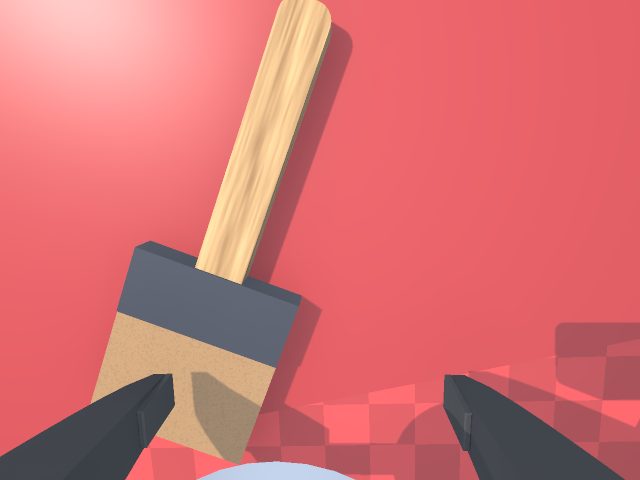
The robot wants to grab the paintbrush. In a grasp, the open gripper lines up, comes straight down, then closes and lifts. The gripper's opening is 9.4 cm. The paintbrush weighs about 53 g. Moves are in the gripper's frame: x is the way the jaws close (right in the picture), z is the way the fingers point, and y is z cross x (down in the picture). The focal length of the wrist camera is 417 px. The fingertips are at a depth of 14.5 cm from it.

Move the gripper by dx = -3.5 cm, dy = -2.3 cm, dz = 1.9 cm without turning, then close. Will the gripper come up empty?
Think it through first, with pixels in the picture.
Open fingertips: (98, 309) and (339, 308)
Their height above the table: 0.6 cm
Way in: clear.
The fingers overlap it by 0.7 cm from their tips.
Width at the pads: 7.0 cm
Once gripped, the pads press on it about 10° from head-on.
Weight: about 53 g
Center of mass: (216, 288), 1.2 cm horizontally from the middle of where it's gripped
The pads can hold that.
Answer: No.

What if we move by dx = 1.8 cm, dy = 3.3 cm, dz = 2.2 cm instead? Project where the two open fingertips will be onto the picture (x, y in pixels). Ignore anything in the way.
(243, 432) and (471, 434)
